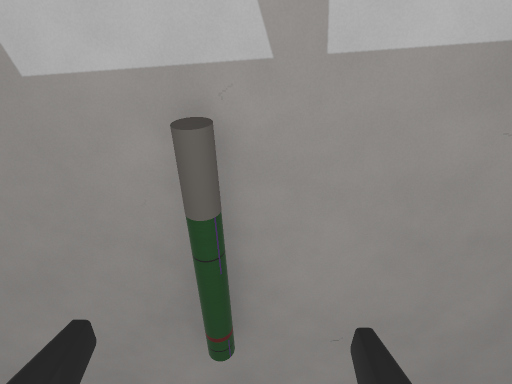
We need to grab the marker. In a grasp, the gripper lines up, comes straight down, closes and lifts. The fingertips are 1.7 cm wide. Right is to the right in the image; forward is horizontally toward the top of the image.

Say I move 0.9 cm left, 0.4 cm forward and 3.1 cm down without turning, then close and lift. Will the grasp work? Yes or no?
No

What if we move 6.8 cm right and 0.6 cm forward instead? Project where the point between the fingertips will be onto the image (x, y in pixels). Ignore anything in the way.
[402, 326]
